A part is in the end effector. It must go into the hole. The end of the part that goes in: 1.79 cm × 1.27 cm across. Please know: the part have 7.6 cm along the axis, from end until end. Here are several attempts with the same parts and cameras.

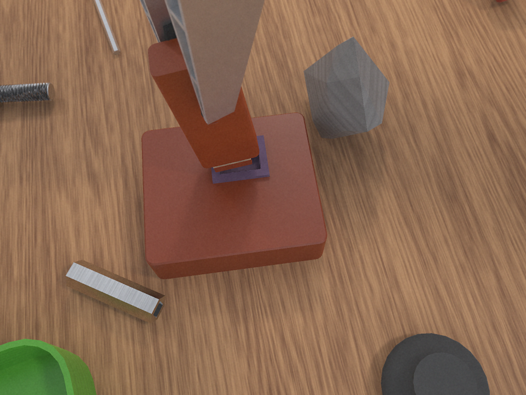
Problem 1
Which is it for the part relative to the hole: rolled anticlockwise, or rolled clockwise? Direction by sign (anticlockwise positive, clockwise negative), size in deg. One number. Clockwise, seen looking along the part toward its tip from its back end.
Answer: 3

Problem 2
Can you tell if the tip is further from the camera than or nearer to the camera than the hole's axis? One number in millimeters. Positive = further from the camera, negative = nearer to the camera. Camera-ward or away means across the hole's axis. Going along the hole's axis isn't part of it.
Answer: -0.4

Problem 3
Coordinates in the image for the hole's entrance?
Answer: [238, 157]

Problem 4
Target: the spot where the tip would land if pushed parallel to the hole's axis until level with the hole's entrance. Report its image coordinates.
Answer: [232, 159]

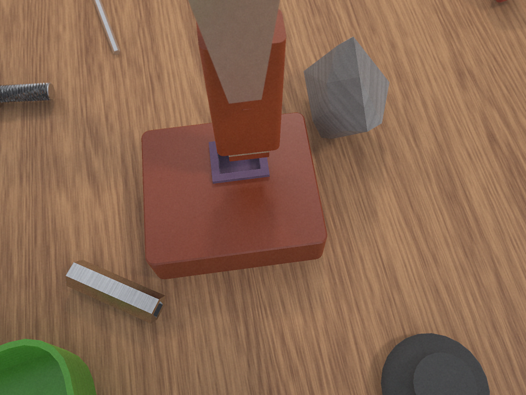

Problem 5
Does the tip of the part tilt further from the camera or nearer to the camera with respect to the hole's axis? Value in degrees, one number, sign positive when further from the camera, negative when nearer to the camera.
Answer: 1

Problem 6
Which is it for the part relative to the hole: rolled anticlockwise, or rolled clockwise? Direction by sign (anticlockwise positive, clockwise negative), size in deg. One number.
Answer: 0

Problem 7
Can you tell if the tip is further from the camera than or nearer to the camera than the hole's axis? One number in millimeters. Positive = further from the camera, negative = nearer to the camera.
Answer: -3.5

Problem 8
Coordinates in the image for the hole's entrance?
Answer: [238, 157]

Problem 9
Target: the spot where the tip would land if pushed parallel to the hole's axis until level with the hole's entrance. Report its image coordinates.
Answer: [249, 163]

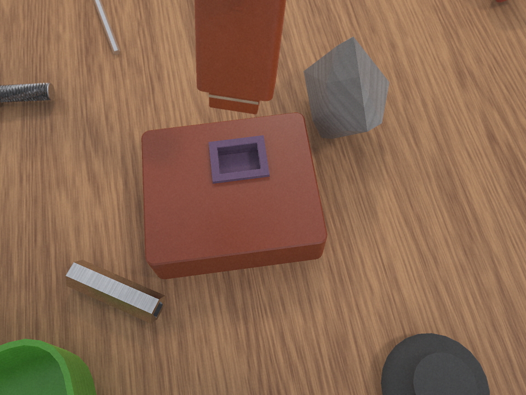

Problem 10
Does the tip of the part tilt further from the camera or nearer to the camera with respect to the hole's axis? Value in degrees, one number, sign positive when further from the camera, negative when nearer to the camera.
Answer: -13

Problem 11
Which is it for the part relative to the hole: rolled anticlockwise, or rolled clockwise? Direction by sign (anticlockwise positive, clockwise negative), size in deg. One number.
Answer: -16

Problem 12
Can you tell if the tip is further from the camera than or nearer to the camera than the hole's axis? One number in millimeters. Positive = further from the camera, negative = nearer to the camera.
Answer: -7.3

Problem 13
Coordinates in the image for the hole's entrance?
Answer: [238, 157]

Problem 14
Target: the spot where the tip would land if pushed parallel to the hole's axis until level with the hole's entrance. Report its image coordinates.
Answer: [244, 170]

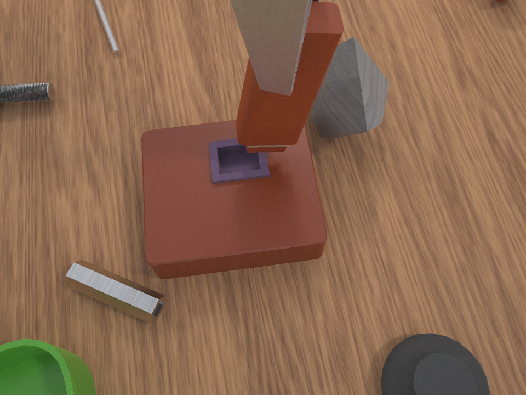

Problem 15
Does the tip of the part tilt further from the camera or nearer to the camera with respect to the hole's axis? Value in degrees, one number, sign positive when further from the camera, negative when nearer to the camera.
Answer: -1

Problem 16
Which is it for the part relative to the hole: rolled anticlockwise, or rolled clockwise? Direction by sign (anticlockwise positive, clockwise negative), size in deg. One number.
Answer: -1

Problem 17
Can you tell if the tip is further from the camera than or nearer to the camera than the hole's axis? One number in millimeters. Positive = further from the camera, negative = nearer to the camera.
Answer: 1.7

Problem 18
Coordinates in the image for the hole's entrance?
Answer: [238, 157]

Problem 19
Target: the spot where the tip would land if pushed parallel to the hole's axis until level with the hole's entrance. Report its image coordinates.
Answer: [264, 152]

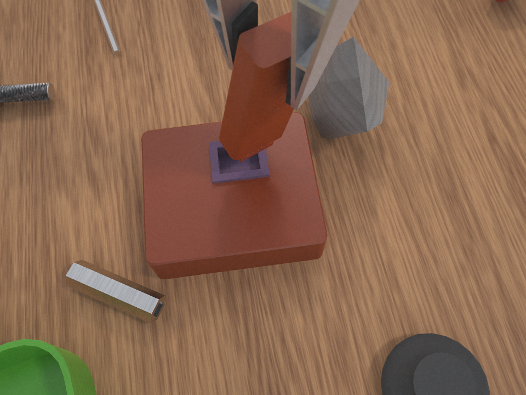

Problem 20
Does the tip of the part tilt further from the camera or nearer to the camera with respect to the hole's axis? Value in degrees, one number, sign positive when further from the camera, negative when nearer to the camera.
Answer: 5

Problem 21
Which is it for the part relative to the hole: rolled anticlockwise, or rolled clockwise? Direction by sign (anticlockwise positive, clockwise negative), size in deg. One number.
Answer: 27

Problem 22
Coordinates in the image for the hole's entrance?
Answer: [238, 157]

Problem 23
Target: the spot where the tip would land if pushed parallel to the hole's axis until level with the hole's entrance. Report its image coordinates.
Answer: [249, 157]

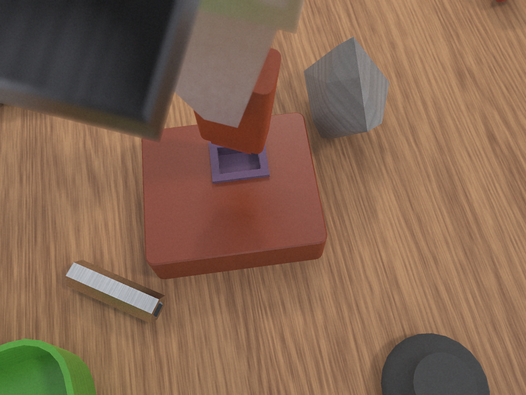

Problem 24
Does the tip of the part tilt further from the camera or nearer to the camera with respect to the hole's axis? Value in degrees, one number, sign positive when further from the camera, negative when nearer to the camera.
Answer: 16

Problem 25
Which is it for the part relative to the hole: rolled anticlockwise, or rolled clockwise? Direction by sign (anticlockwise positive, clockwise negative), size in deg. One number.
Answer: -23

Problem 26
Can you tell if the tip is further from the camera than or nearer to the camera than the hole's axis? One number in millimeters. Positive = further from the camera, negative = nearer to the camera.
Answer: -2.1

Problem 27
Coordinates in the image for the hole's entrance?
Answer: [238, 157]

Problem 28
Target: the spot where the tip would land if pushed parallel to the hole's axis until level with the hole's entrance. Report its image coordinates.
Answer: [238, 161]

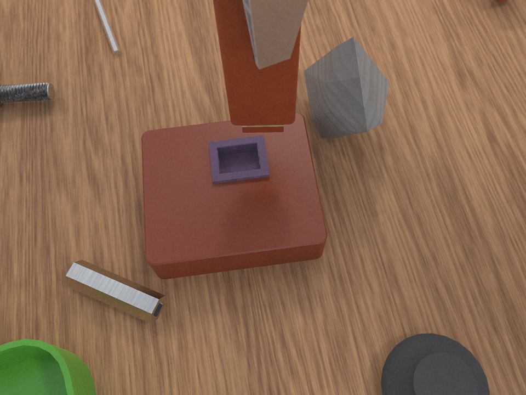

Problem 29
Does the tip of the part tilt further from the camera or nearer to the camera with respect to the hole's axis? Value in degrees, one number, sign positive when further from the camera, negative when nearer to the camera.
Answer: 0

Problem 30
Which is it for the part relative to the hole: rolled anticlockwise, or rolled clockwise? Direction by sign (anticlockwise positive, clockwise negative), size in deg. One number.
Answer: -7

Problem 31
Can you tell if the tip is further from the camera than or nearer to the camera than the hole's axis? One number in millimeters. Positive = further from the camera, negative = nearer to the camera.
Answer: 3.8

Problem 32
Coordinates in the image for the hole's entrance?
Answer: [238, 157]

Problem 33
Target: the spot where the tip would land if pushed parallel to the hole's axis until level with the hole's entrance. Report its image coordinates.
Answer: [264, 148]

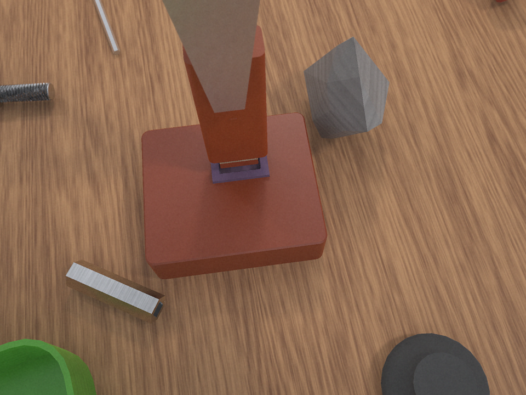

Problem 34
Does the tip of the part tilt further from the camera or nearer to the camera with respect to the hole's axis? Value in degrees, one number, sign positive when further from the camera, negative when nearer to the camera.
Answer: 0

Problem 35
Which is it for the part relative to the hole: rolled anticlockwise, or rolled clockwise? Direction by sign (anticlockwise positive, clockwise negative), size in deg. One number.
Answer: 0

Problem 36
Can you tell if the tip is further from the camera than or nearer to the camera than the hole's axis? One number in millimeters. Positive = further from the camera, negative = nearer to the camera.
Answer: 0.0

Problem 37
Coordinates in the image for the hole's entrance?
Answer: [238, 157]

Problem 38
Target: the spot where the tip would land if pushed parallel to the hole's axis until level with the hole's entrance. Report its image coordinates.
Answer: [238, 157]
